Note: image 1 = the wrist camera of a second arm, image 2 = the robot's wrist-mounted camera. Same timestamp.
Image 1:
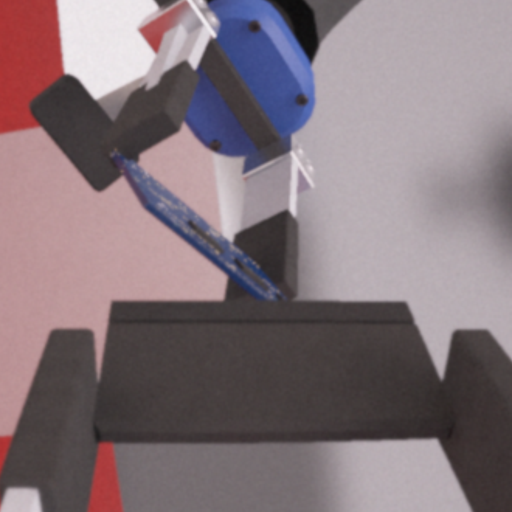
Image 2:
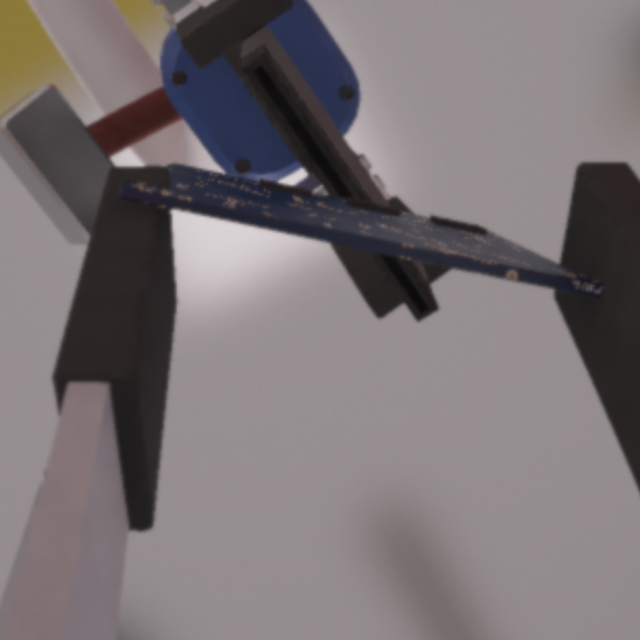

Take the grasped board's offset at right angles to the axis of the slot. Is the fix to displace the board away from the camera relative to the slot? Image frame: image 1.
Yes

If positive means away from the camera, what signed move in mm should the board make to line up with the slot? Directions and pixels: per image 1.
+2.4 mm

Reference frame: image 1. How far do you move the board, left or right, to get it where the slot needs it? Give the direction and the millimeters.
1.8 mm right

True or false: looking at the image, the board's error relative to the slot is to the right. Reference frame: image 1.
False

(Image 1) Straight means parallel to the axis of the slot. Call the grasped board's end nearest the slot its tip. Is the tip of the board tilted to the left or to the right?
The tip is tilted to the right.

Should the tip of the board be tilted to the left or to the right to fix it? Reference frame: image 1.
The tip should be tilted to the left.

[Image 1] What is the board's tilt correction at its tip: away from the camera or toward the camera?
The tip needs 6° away from the camera.

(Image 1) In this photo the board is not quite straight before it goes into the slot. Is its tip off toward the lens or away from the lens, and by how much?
Toward the lens, 6°
